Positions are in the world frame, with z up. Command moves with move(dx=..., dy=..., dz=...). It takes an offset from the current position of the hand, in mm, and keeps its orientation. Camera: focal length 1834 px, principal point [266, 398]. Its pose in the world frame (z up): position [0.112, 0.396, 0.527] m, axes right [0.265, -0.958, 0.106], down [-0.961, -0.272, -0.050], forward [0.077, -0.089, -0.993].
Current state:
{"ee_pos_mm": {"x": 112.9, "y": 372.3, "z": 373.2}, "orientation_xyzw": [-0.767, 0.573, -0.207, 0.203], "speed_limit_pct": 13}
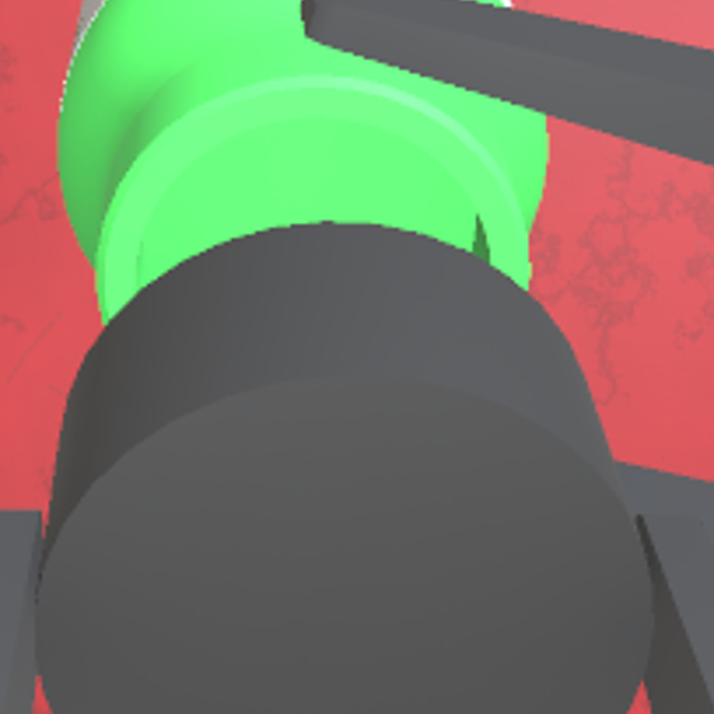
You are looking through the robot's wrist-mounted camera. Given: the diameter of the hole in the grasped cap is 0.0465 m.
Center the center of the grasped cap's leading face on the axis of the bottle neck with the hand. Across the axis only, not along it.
move(dx=2.9, dy=1.3, dz=2.0)
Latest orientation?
[-0.767, 0.573, -0.207, 0.203]
